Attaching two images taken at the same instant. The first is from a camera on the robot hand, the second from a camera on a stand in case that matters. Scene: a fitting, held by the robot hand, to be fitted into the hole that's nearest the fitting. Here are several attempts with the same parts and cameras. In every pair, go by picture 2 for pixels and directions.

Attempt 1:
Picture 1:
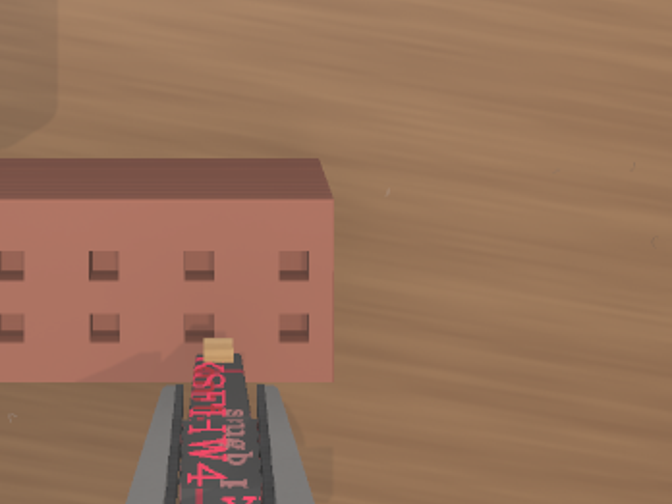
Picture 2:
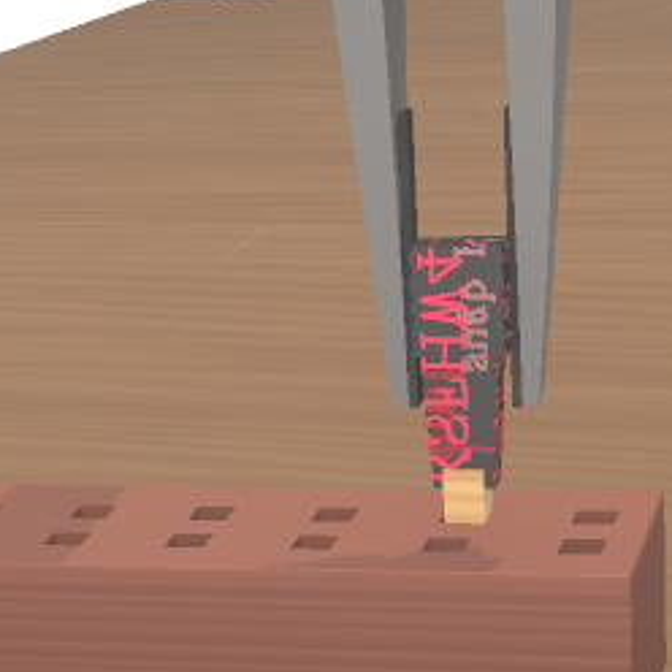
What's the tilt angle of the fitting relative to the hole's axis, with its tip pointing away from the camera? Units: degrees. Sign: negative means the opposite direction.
3

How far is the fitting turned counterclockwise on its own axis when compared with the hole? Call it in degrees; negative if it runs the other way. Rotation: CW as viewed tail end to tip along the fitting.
0

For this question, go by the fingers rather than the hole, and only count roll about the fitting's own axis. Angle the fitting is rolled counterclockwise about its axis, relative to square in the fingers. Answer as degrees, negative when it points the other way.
0

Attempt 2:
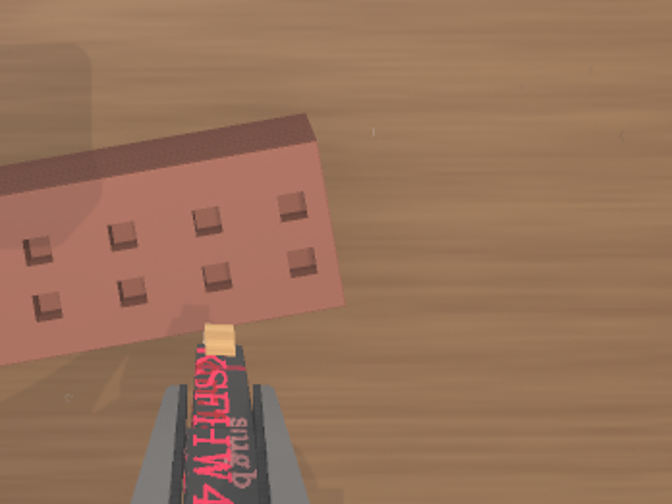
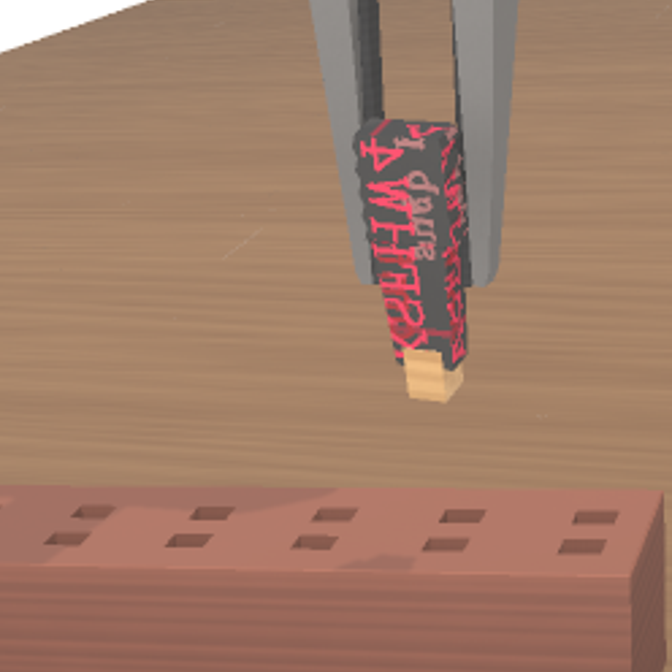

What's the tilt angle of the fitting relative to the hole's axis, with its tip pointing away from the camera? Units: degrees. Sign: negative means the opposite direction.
15

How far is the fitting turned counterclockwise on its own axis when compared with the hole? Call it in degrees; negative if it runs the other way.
-14

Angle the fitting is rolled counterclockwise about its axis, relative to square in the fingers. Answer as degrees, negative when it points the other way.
-5

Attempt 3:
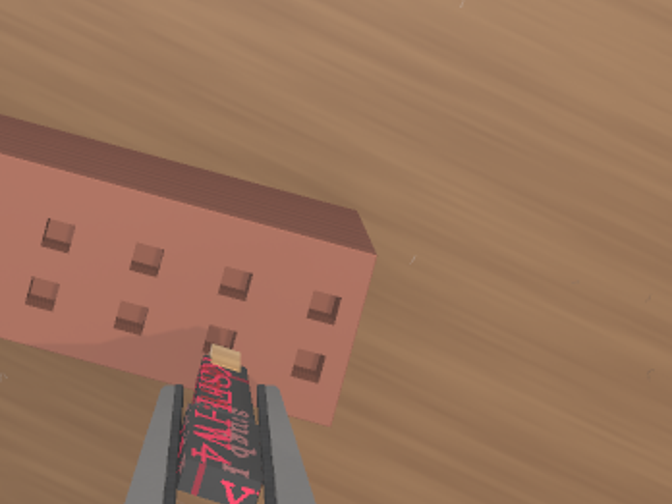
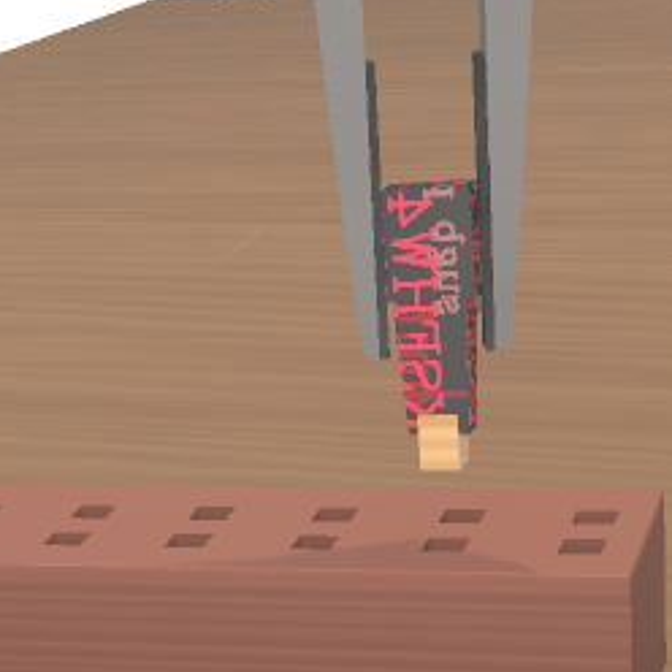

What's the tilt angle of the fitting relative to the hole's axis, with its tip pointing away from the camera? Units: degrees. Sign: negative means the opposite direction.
-3

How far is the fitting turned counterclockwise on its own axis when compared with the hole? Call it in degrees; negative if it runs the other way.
-2

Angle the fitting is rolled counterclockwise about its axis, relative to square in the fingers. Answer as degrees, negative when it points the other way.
-17

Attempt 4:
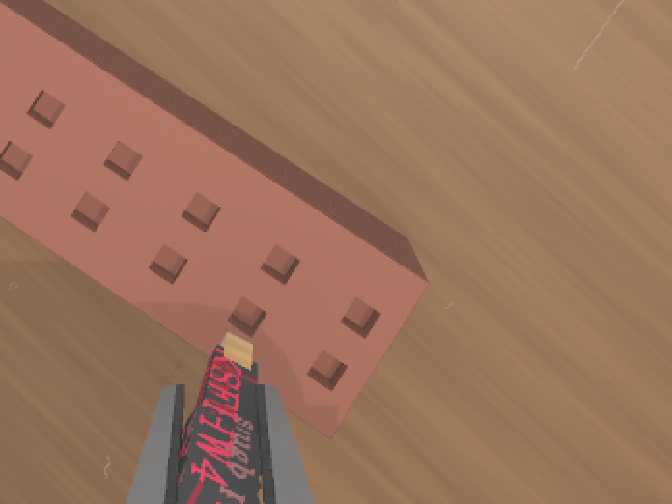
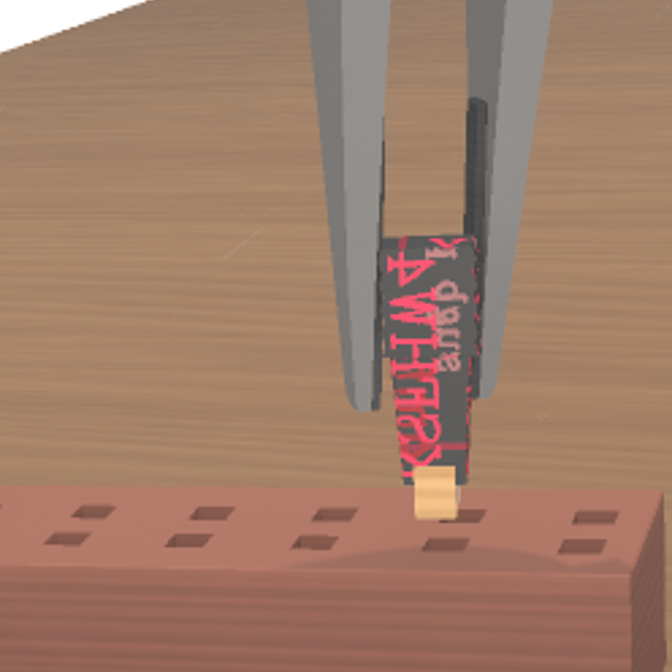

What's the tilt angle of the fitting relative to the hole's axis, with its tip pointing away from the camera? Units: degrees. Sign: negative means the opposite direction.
8

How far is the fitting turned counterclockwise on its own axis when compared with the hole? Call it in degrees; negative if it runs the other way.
7

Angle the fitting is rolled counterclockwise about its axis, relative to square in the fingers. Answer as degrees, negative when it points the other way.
-25

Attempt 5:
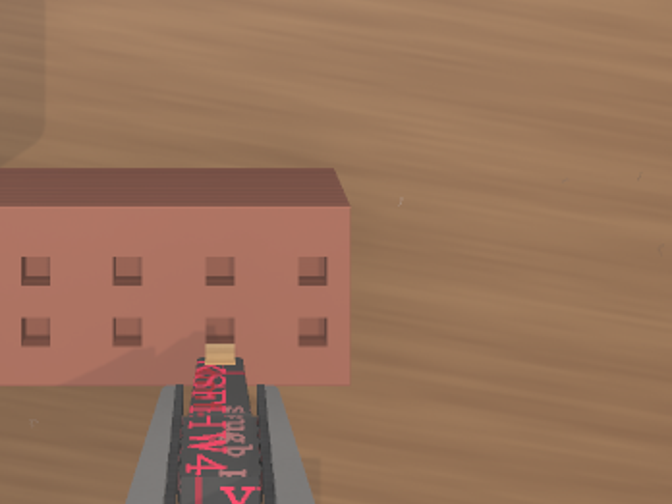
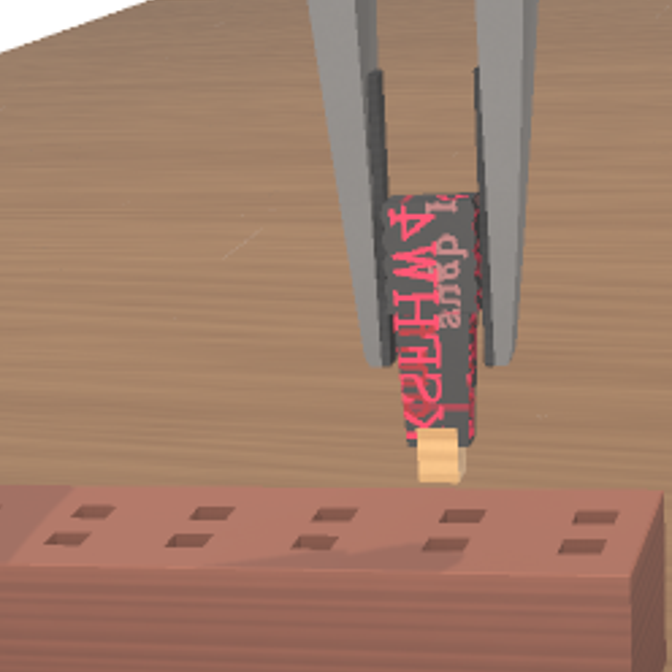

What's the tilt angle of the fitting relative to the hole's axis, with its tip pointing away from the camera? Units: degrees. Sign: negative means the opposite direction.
0

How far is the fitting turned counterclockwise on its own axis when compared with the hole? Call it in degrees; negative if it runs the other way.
0

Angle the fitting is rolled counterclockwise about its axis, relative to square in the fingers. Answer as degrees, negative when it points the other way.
0
